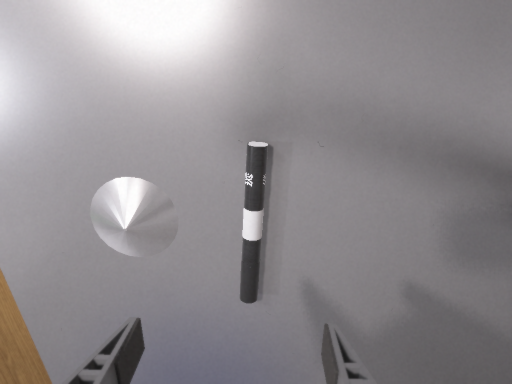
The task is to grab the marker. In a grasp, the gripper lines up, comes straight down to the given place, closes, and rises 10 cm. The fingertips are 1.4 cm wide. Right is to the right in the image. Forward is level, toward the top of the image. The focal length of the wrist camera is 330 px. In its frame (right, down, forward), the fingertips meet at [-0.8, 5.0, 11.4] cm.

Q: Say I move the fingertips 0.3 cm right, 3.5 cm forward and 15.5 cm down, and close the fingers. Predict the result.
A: It's held firmly, and lifts cleanly.
